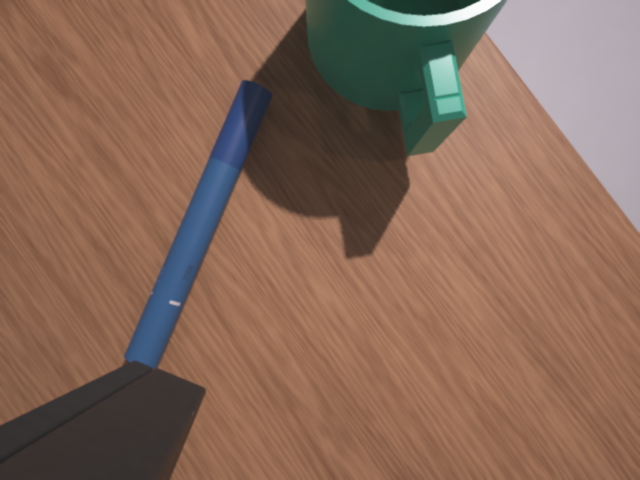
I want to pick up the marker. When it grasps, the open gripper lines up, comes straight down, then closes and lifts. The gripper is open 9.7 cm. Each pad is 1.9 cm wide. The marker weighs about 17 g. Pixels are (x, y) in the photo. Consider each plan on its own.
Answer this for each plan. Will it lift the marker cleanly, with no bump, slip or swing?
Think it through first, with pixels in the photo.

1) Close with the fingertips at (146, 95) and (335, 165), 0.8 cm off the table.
Way in: clear.
The fingers overlap it by 0.8 cm from their tips.
Width at the pads: 1.6 cm
Once gripped, the pads press on it about 5° from head-on.
Weight: about 17 g
Center of mass: (200, 222), 4.8 cm horizontally from the middle of where it's gripped
The pads can hold that.
Answer: Yes.

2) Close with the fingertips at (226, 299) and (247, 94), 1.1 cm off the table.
Way in: a finger hits the marker at (252, 87).
Answer: No.

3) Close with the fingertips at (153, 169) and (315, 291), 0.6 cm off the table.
Way in: clear.
The fingers overlap it by 1.0 cm from their tips.
Width at the pads: 1.7 cm
Once gripped, the pads press on it head-on.
Weight: about 17 g
Center of mass: (200, 222), 0.7 cm horizontally from the middle of where it's gripped
The pads can hold that.
Answer: Yes.
